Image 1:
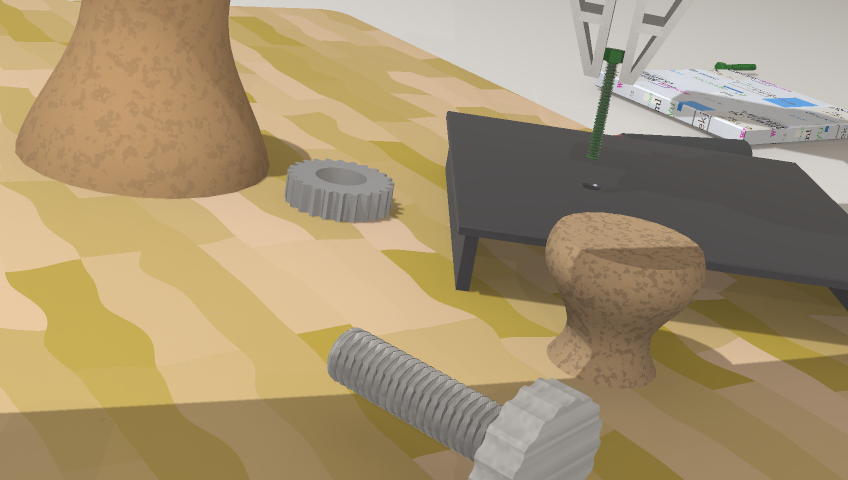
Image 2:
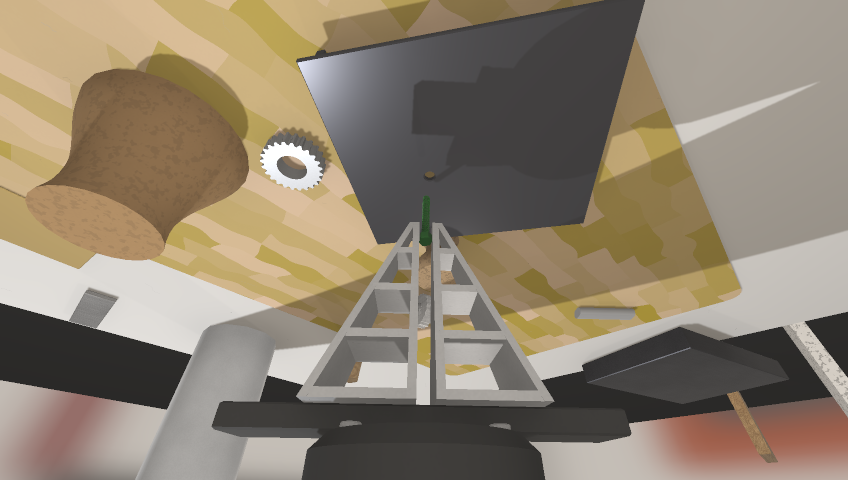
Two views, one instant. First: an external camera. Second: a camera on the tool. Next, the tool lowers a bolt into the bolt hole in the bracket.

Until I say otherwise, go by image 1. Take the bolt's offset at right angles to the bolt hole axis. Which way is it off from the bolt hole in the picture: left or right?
Left

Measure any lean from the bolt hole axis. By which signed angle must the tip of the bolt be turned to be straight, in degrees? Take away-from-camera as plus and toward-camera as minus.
+7°

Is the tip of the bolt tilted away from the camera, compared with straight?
No

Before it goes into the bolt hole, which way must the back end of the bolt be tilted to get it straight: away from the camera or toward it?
The back end must be tilted 7° toward the camera.

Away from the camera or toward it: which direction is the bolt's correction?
Away from the camera.
